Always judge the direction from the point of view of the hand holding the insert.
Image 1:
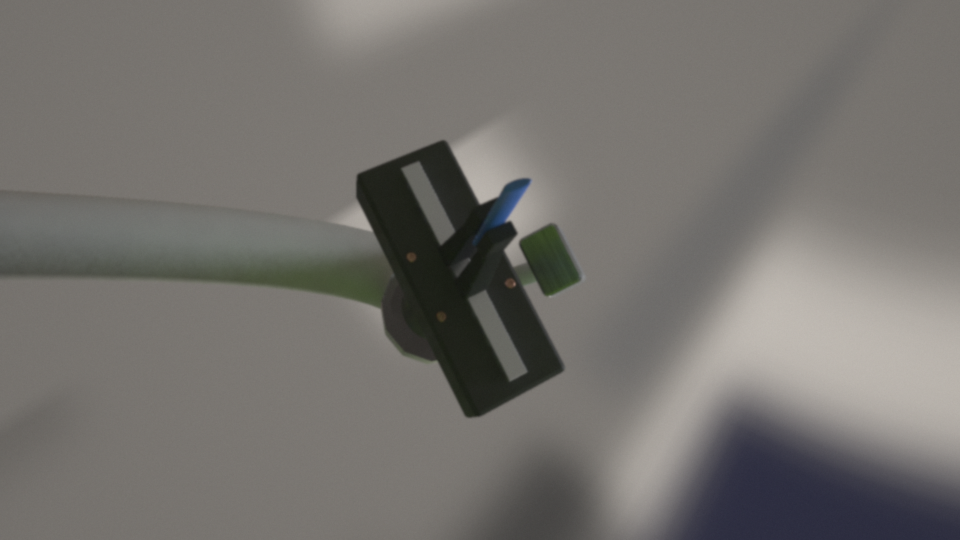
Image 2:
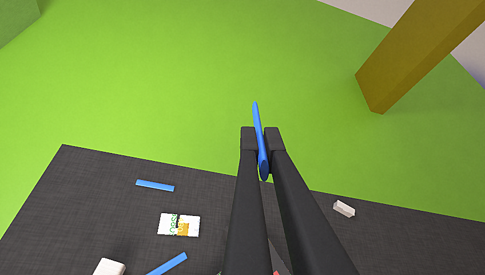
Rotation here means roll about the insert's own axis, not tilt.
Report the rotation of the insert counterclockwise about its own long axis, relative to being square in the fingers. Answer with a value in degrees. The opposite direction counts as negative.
6

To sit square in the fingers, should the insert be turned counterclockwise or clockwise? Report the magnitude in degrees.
6° clockwise
